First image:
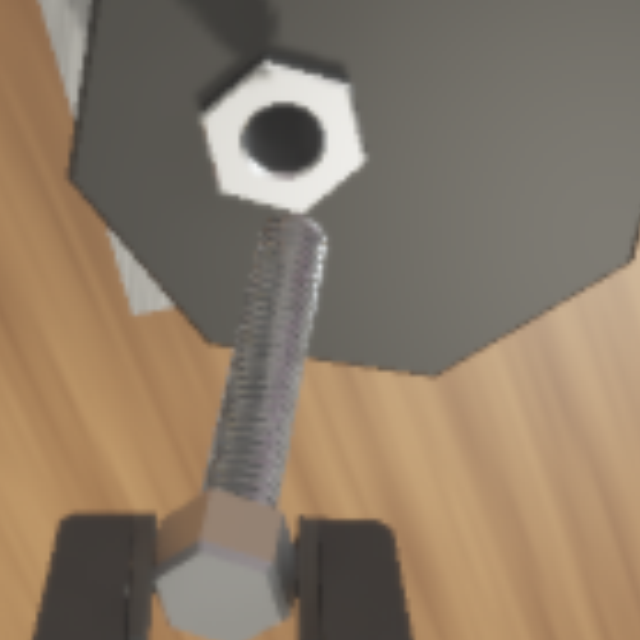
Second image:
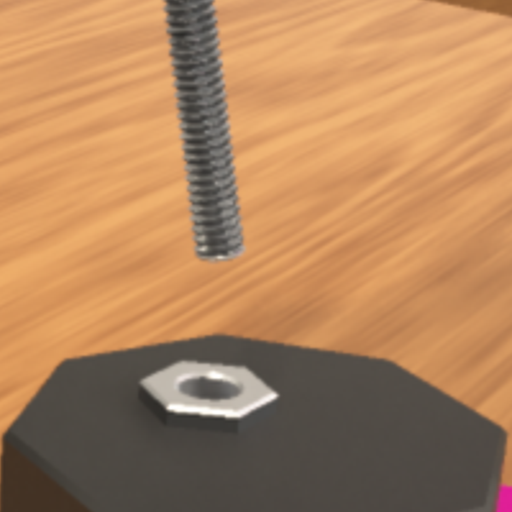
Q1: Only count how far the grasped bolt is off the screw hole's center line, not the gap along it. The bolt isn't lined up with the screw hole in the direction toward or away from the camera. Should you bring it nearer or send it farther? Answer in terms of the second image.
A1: Farther

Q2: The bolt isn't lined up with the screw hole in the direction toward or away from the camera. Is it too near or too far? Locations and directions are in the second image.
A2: Too near

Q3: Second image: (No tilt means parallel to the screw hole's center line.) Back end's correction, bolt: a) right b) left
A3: a
